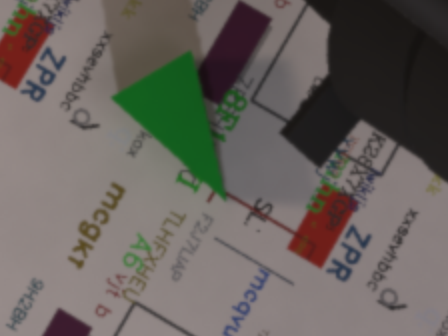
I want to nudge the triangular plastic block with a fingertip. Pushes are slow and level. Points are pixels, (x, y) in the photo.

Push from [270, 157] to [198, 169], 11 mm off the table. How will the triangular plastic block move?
It slides, and turns clockwise by about 20° (seen from above).
